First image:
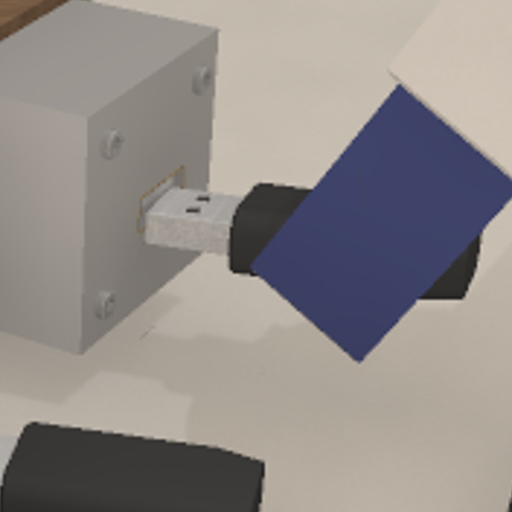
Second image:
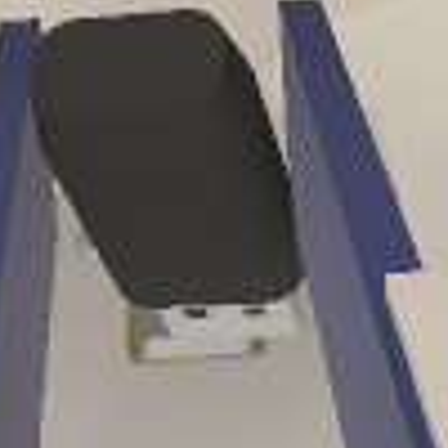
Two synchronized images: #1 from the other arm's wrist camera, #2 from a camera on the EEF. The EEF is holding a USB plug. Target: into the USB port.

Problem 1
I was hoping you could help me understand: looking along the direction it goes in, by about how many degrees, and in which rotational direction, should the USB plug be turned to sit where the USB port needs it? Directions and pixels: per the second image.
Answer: 7° counterclockwise
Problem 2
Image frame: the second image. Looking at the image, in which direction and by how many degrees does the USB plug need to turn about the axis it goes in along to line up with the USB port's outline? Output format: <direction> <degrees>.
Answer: counterclockwise 7
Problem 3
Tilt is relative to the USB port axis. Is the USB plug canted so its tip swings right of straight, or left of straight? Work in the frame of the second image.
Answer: Right
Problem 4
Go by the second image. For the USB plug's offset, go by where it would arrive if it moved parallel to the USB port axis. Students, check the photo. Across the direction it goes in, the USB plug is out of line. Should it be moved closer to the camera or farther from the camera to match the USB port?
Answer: Closer
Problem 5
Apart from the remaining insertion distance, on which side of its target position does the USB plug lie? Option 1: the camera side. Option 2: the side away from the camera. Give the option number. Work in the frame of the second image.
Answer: 2
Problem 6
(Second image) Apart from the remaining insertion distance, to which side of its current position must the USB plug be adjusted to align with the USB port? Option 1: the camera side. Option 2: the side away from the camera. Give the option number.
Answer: 1
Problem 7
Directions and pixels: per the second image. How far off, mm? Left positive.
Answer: -4 mm
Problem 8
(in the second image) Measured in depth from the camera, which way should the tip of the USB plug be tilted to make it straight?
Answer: Toward the camera
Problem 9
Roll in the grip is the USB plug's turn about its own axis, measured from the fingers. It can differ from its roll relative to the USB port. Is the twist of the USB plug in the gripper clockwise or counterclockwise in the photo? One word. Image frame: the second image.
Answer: clockwise
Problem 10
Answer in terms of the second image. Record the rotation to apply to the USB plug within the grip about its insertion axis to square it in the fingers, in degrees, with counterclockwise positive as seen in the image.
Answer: +7°
